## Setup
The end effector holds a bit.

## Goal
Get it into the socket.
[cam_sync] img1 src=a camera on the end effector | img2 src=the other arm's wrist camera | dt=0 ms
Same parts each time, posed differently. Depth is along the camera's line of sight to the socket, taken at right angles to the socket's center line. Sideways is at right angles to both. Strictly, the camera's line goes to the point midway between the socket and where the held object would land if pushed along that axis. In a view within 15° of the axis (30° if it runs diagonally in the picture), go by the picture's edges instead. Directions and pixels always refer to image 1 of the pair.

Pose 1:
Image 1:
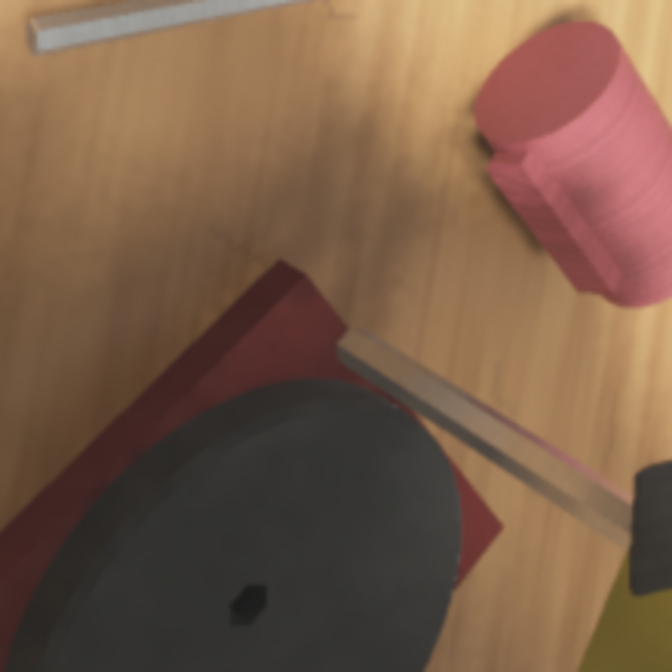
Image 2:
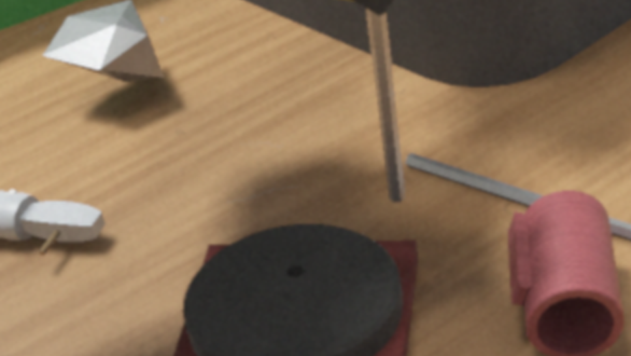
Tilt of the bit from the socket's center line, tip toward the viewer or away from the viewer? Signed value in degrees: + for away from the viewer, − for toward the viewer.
-0.6
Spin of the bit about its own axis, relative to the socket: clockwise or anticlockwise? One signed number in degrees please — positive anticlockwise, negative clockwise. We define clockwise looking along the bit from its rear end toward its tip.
3.9
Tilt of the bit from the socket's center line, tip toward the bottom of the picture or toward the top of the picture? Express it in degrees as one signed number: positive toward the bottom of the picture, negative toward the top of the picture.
-0.2
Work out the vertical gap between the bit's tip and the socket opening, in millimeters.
4.9 mm

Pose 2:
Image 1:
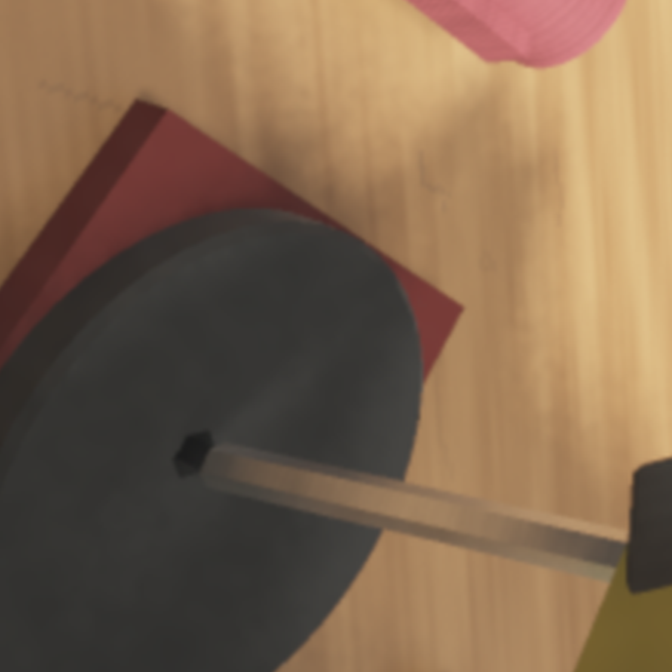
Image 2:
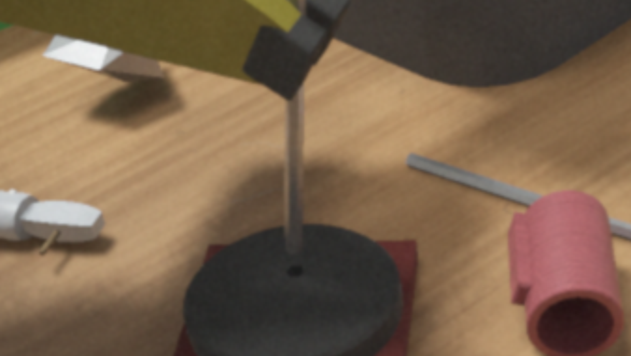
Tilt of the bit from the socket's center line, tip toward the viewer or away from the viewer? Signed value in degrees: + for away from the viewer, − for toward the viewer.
-6.3
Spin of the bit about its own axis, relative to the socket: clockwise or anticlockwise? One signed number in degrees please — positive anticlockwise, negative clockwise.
1.7
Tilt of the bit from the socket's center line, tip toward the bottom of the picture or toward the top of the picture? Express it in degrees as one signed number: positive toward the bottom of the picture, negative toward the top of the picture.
11.0
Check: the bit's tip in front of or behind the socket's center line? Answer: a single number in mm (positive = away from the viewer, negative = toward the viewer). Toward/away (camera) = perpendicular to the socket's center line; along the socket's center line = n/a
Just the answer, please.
-1.3
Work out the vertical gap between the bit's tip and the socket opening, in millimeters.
4.3 mm

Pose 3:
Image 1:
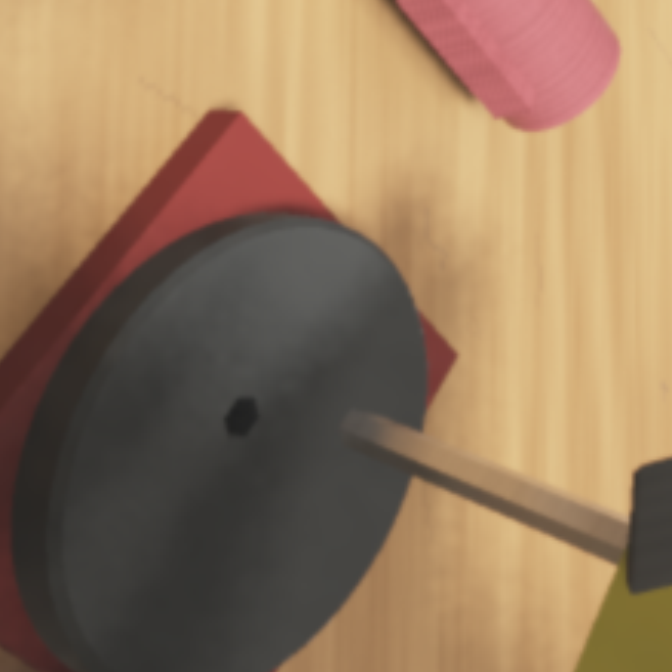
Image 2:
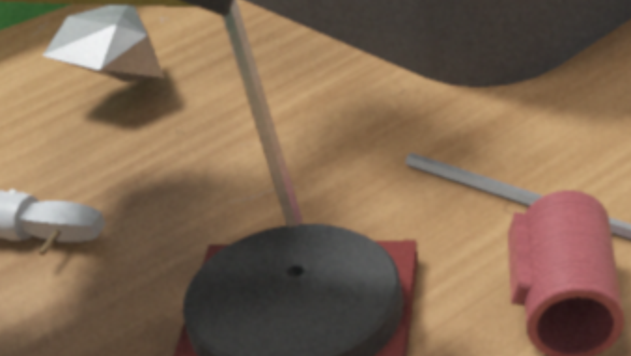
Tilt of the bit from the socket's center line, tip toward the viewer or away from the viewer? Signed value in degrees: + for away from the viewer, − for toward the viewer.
8.8
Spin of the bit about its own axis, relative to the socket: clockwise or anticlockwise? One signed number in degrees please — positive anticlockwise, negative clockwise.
0.0
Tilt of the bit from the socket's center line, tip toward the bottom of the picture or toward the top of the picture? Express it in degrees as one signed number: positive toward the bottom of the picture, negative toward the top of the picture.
-4.7
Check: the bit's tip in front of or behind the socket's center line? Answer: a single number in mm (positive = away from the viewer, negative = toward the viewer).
1.9
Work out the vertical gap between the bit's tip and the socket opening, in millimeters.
12.5 mm

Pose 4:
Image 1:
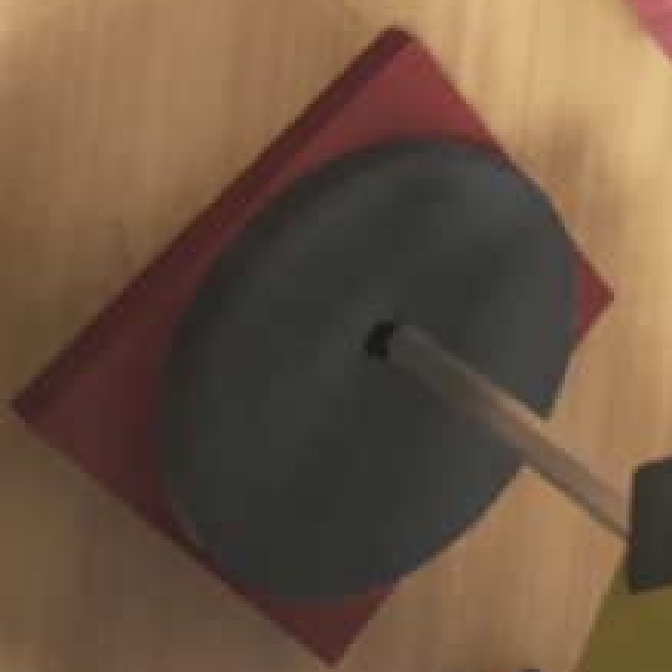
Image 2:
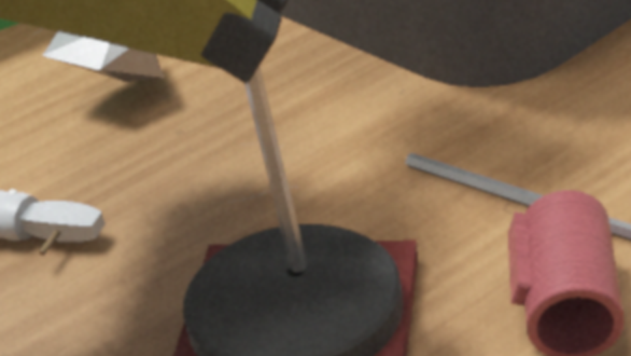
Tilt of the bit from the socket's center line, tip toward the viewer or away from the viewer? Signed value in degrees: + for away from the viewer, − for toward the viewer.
4.1
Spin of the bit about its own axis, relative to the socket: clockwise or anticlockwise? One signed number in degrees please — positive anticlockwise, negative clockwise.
11.0
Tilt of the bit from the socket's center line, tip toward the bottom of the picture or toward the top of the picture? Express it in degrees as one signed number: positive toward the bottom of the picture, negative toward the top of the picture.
-2.3
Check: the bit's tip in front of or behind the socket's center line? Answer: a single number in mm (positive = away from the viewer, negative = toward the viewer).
0.9
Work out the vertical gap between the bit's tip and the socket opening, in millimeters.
1.3 mm

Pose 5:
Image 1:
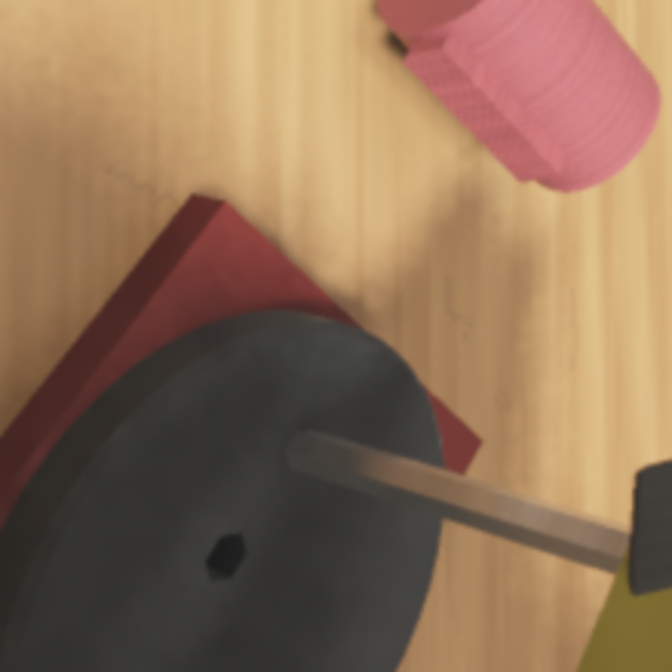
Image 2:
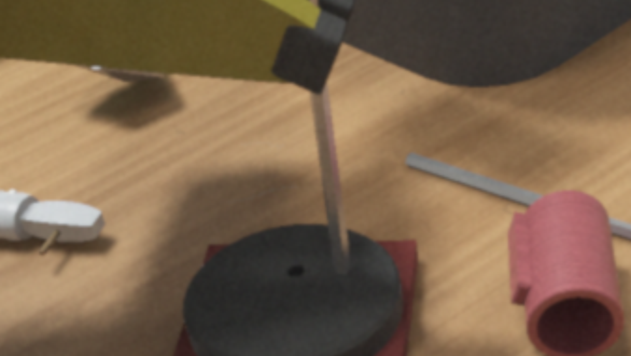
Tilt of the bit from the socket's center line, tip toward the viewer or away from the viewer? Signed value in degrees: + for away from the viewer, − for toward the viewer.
1.3
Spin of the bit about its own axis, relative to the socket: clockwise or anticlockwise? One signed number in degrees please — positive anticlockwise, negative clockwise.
0.1
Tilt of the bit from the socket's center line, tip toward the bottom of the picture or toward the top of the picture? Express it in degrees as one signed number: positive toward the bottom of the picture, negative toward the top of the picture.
1.3
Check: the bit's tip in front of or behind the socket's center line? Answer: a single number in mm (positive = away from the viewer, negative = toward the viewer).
1.7
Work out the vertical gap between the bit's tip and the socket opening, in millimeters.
0.2 mm

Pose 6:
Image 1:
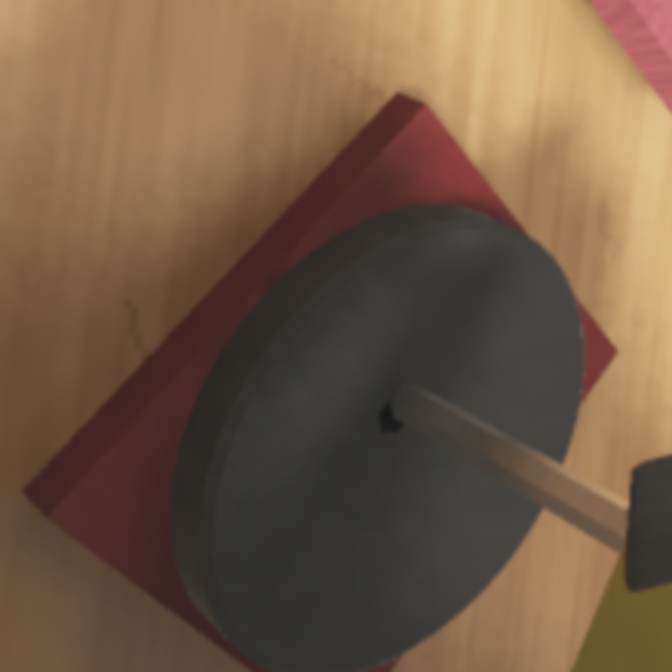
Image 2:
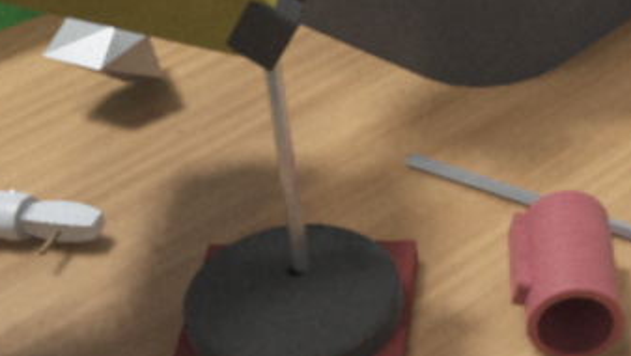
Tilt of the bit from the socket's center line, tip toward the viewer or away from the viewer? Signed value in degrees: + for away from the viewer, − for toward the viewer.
10.1
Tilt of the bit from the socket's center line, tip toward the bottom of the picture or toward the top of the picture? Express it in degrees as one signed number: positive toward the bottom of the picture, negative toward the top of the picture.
1.3
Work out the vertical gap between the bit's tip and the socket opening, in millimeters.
0.4 mm
